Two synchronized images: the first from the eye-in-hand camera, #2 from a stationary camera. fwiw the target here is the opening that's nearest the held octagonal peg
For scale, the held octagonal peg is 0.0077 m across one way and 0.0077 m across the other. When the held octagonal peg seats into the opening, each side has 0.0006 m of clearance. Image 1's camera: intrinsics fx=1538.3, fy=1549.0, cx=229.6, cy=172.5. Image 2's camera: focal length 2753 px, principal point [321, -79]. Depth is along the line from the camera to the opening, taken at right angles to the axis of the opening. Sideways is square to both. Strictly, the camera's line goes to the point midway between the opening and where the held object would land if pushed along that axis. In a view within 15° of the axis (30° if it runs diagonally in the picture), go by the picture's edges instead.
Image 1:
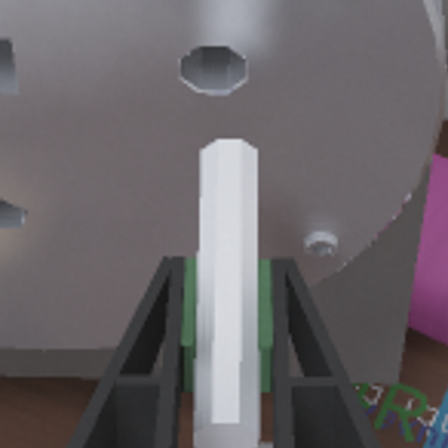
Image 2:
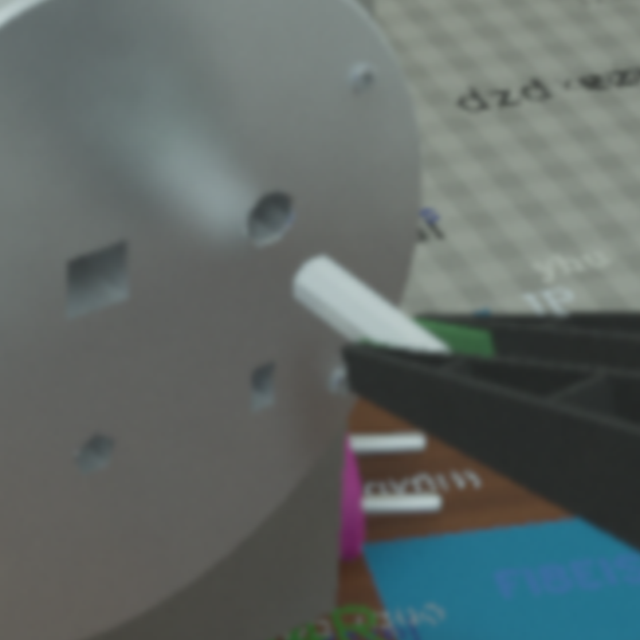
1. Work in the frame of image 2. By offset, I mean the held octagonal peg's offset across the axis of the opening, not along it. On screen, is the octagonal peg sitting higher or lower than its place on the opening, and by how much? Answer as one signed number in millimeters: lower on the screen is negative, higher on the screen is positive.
-3.5 mm

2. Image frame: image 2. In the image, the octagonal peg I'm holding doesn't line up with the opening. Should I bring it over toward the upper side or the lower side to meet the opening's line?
upper

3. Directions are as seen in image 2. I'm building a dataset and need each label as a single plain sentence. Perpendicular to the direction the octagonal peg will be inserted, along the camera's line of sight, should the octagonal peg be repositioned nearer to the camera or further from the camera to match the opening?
It should be repositioned nearer to the camera.
